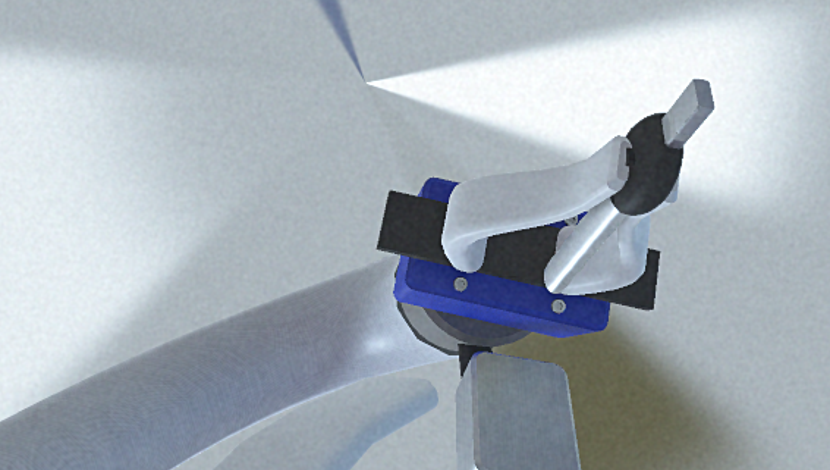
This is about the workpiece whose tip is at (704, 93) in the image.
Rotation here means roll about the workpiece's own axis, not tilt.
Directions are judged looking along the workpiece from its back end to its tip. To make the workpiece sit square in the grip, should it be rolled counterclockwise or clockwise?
Counterclockwise
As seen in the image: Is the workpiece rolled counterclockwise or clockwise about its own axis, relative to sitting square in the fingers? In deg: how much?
Counterclockwise, 5°
